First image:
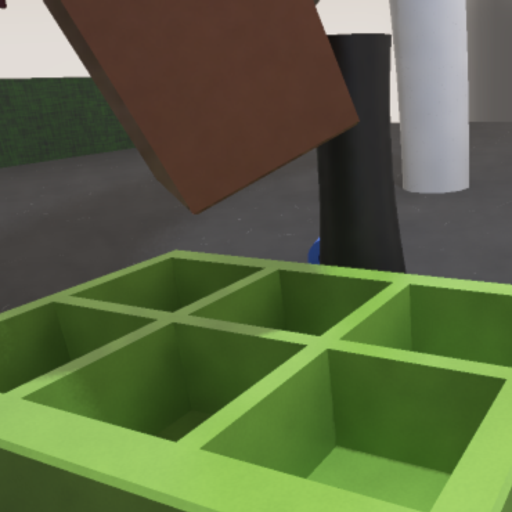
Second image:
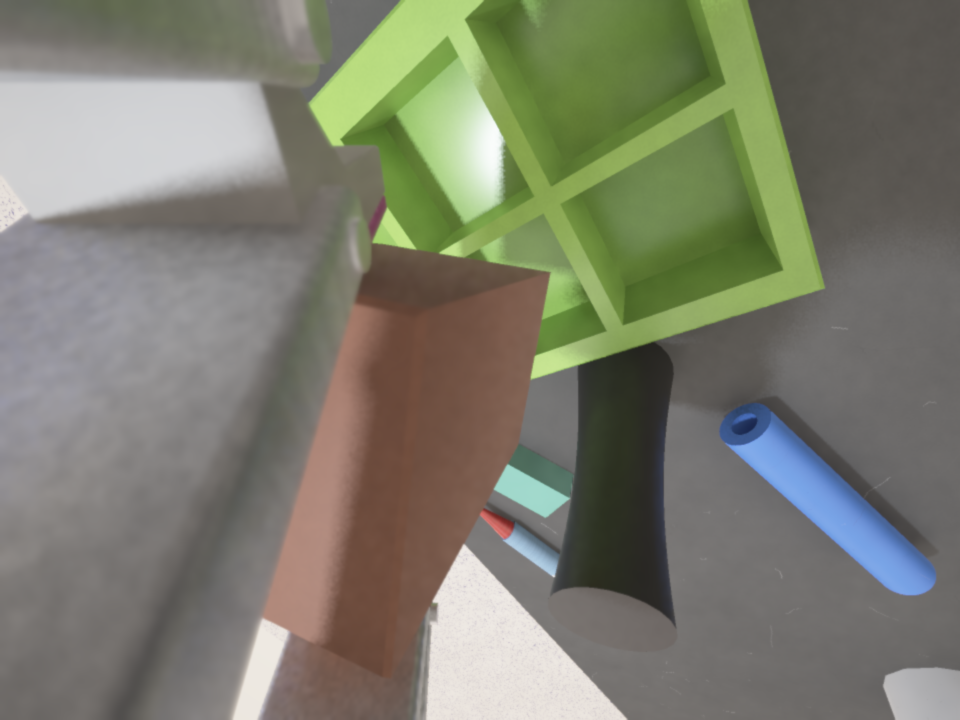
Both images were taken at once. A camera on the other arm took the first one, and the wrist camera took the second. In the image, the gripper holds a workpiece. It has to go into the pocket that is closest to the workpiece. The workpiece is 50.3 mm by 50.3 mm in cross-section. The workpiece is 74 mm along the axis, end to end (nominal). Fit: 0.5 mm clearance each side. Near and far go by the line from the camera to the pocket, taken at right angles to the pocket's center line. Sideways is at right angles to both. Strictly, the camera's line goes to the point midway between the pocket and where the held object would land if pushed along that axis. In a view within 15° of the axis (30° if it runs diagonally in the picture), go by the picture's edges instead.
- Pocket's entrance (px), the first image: x=296, y=297
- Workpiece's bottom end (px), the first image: x=251, y=154
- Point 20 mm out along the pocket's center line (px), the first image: x=289, y=241
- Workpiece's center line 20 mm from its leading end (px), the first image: x=215, y=86
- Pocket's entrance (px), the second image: x=518, y=302
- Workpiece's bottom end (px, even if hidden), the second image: x=451, y=343
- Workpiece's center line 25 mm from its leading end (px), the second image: x=410, y=365
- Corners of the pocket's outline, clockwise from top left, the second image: x=433, y=274, x=543, y=213, x=606, y=331, x=499, y=368
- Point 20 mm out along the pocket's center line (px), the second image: x=505, y=328
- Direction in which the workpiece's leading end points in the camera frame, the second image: [0.32, -0.25, 0.91]
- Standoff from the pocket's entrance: 49.8 mm
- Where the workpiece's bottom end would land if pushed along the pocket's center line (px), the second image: x=496, y=271
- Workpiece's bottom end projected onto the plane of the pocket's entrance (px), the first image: x=273, y=313
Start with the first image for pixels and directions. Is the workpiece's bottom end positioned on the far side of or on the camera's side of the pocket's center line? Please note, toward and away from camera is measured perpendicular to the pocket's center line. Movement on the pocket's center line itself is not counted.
Camera's side
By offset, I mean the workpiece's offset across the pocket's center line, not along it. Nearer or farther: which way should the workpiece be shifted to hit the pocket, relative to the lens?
Farther
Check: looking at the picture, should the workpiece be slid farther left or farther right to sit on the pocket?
Farther right
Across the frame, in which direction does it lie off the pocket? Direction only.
left
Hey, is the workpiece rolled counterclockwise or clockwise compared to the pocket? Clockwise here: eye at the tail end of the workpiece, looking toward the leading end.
Clockwise
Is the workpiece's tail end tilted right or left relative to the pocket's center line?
Left
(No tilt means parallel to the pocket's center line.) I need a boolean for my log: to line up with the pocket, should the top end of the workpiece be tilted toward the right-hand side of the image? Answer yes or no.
yes
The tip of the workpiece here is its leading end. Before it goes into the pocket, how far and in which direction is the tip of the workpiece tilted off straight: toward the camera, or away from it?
10° away from the camera
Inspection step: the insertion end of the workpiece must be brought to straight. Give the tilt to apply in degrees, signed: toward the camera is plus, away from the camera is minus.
10°
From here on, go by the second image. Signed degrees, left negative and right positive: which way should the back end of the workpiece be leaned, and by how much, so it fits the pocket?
+11°
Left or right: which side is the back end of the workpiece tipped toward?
Left
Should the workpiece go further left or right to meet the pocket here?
right
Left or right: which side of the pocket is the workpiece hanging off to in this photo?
left
